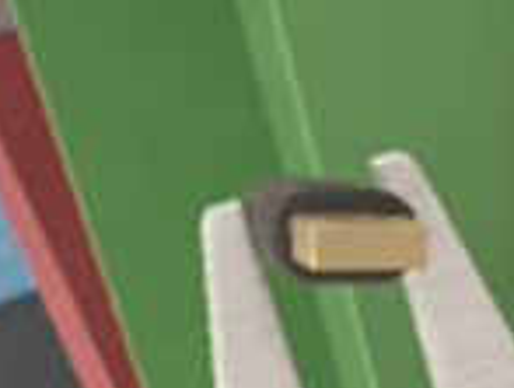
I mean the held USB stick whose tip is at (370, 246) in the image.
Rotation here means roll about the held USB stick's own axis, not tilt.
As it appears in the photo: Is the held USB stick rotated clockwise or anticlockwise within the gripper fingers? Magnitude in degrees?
17 degrees clockwise
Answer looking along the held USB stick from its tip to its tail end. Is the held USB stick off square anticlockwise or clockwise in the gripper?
Clockwise
